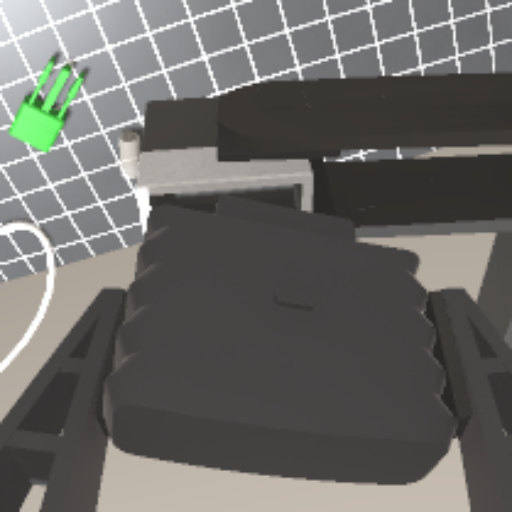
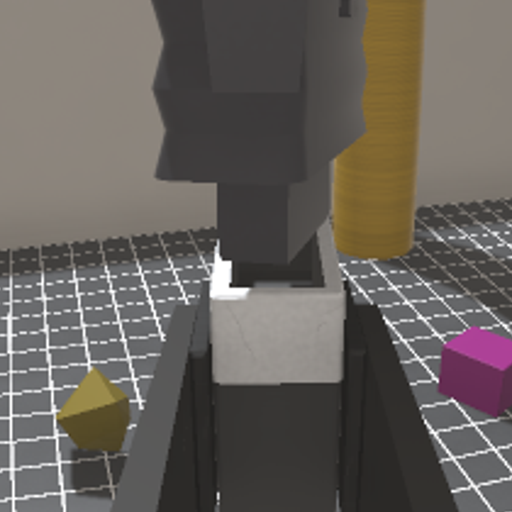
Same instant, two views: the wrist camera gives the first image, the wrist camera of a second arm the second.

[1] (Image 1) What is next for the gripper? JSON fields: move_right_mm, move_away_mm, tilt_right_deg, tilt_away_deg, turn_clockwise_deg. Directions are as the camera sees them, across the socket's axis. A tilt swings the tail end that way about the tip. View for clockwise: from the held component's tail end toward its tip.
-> {"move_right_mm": -9.6, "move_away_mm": -0.5, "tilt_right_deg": 8, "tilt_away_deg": 1, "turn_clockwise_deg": -14}
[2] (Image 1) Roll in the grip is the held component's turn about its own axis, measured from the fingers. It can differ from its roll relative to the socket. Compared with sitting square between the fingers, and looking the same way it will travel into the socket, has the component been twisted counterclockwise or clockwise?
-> clockwise
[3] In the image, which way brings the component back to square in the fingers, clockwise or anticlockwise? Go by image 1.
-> anticlockwise
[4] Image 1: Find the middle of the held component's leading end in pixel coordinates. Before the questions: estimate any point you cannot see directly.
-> (282, 221)
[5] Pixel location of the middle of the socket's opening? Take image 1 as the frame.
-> (227, 212)
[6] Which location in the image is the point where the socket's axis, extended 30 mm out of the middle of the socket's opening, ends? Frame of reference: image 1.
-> (240, 341)
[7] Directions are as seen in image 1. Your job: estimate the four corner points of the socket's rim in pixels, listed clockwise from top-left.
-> (148, 195), (302, 183), (301, 228), (155, 239)
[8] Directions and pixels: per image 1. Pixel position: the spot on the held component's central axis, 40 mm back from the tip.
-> (282, 418)
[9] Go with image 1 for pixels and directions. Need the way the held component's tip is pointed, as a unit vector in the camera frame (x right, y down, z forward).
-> [0.00, -0.53, 0.85]
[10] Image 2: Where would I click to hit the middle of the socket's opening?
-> (275, 241)
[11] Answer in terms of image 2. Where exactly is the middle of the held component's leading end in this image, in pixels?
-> (280, 236)
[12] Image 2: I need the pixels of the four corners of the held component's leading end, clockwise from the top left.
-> (221, 260), (274, 215), (328, 217), (287, 264)
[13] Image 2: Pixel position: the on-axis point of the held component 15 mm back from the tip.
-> (280, 102)
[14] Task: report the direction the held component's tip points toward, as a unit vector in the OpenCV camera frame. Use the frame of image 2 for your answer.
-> [0.00, 0.96, 0.27]
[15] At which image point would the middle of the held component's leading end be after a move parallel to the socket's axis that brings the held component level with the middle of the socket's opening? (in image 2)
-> (280, 272)
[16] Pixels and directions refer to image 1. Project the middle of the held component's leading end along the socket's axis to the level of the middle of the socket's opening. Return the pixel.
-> (279, 206)
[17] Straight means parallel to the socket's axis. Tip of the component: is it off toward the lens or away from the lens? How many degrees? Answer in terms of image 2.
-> Toward the lens, 8°
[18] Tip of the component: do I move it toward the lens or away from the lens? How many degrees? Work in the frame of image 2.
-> Away from the lens, 8°
